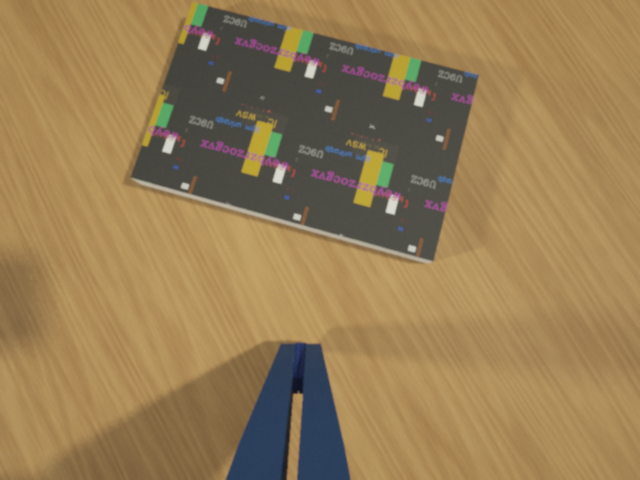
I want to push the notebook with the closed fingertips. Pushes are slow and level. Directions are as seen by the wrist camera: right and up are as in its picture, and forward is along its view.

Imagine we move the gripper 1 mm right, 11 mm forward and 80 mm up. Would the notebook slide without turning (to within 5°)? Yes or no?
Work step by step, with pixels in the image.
The push goes from [301, 349] to [303, 181].
In the image, it goes mostly up.
The center of mass is at [307, 130].
The push's line passes through the center of mass.
Pushing up, through the center of mass, slides it with almost no turn.
Answer: Yes

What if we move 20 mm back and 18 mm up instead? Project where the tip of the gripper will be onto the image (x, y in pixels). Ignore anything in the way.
[299, 318]

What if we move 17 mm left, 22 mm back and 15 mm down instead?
[257, 399]
